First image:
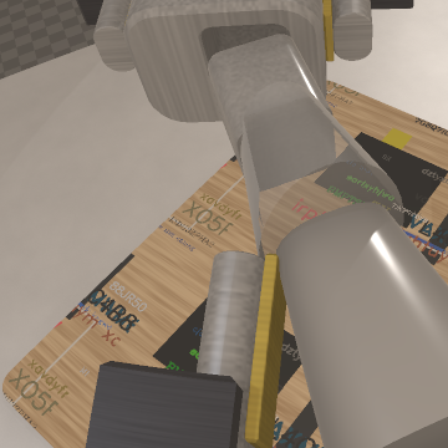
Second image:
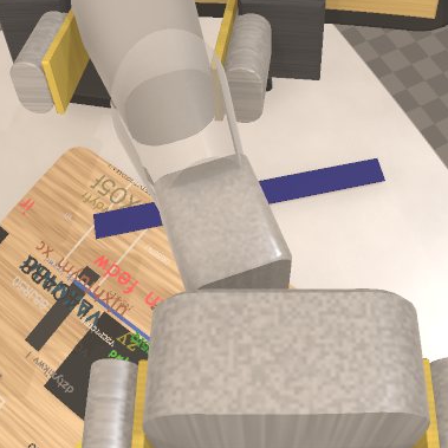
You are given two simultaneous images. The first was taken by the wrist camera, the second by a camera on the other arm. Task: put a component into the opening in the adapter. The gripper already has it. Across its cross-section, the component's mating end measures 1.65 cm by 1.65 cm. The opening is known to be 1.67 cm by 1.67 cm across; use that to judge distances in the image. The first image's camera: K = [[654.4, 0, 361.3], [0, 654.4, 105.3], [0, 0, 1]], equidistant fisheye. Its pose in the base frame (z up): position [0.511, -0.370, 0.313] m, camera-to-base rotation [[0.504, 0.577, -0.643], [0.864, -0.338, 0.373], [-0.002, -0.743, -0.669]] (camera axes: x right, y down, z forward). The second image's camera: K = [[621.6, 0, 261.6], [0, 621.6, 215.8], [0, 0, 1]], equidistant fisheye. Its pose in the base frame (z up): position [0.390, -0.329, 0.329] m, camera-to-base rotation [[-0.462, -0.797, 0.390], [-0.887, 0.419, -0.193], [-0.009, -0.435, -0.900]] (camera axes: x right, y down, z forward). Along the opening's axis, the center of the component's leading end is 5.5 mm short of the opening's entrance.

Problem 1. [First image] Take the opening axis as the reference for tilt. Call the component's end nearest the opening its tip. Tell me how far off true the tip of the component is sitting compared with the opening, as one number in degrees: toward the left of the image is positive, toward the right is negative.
19.4°
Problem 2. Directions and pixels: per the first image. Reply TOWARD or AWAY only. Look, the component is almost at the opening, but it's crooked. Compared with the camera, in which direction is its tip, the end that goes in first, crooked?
AWAY
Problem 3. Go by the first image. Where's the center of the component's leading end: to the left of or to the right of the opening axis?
right
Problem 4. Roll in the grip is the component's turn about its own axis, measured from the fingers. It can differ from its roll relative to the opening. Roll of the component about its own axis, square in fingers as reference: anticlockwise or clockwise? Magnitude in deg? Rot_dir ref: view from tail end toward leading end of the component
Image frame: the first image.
anticlockwise, 1.7°
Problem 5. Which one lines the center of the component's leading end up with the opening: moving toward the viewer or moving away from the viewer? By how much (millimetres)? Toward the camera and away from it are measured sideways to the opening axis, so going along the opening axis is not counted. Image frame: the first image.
away, 1.5 mm
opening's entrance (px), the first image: (248, 56)
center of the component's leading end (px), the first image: (253, 73)
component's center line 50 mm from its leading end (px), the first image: (359, 299)
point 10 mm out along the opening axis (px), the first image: (244, 97)
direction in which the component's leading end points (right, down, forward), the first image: [-0.40, -0.67, 0.63]
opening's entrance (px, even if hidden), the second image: (253, 328)
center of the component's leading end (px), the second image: (243, 293)
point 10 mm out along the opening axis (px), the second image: (254, 273)
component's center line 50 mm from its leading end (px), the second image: (159, 76)
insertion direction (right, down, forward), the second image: [0.00, 0.81, -0.59]
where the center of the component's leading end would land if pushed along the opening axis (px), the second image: (243, 324)
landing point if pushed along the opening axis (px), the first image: (255, 52)
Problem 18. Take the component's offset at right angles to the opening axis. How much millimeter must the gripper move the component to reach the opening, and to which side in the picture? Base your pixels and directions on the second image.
1.6 mm to the right
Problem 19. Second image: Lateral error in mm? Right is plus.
-1.6 mm
